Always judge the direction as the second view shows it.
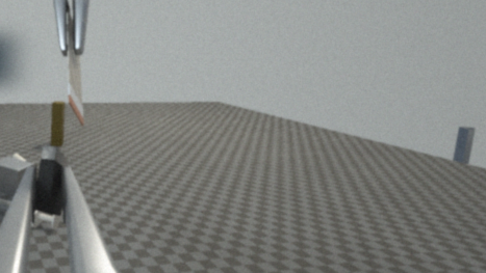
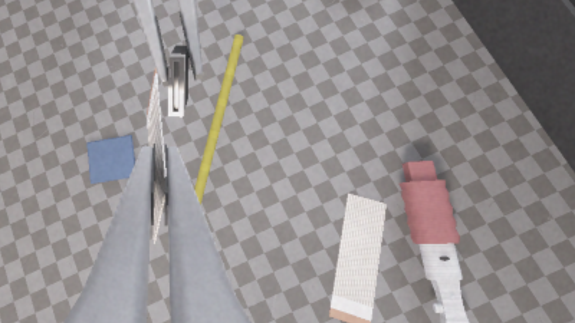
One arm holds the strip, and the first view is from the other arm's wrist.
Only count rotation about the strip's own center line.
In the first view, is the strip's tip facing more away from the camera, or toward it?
Toward
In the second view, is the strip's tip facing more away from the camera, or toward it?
Away
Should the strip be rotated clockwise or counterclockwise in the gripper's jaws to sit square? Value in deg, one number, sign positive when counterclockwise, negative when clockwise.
9
